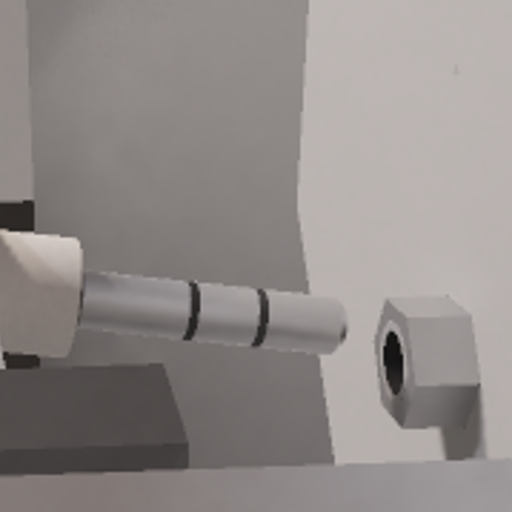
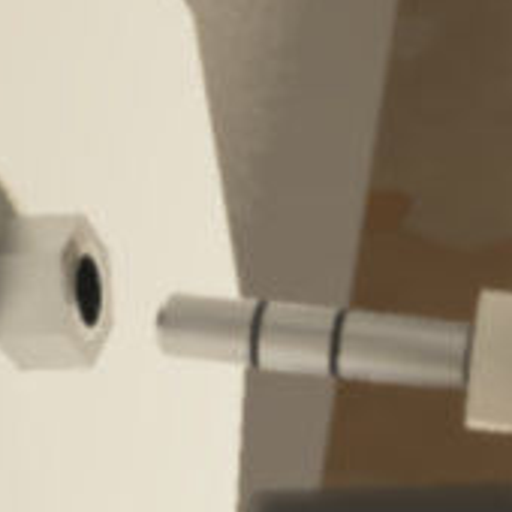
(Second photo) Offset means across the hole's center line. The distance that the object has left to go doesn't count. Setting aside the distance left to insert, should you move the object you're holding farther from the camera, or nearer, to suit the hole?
Nearer
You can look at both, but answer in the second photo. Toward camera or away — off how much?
2.6 mm away from the camera.
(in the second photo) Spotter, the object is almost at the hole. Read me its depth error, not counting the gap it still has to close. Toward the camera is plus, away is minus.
-2.6 mm
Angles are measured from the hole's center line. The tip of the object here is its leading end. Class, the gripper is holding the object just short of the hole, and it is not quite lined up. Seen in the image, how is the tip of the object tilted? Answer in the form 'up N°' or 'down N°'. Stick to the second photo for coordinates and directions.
up 9°
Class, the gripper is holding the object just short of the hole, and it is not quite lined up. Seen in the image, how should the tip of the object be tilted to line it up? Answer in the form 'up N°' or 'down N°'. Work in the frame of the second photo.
down 9°
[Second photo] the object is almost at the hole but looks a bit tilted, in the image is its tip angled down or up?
its tip is angled up.
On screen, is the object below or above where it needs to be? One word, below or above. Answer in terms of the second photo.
below
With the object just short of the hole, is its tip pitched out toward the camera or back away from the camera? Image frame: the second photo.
Out toward the camera
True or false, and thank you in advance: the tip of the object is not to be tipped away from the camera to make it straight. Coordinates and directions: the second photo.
False
